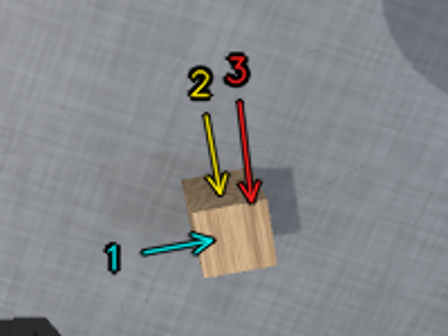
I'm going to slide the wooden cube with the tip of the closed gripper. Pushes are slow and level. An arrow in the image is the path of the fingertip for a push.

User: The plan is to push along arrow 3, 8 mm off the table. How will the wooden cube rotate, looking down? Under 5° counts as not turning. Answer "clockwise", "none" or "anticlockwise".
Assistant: clockwise
